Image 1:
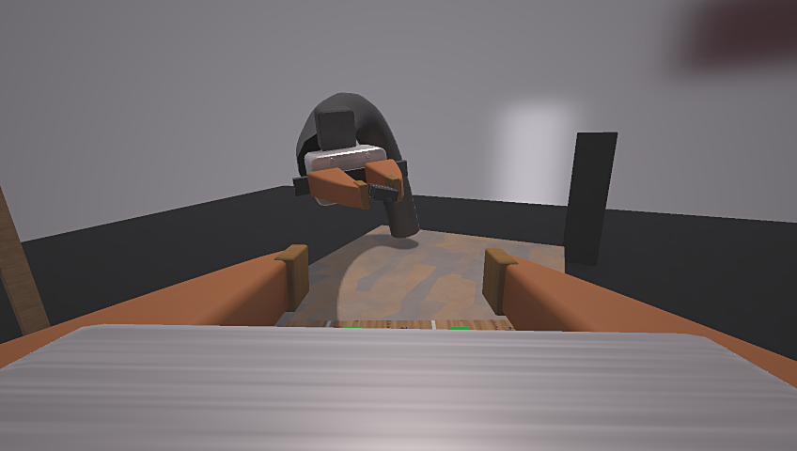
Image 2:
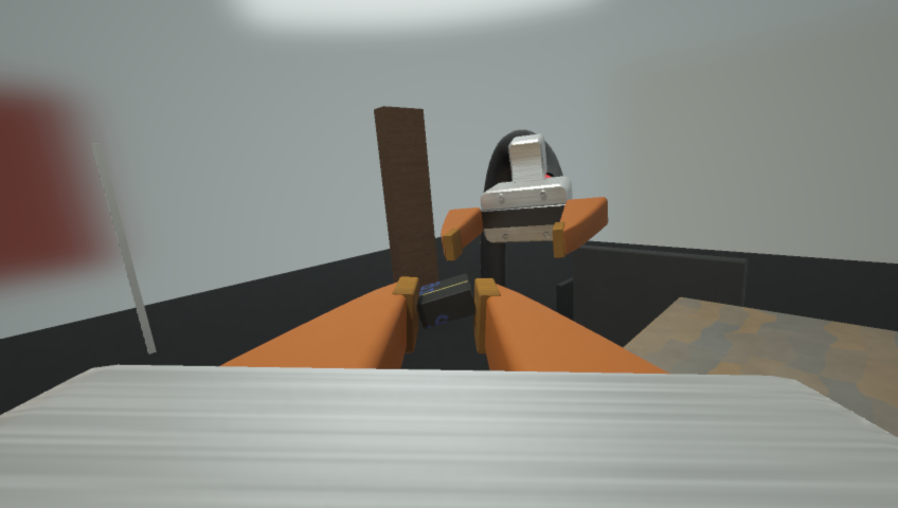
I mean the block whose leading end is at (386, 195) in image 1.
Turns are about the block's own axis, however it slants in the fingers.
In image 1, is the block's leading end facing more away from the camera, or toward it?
toward

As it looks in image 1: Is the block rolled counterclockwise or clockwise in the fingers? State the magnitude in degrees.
clockwise, 19°

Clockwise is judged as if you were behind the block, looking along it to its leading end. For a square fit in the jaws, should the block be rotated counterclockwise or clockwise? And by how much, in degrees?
clockwise, 19°
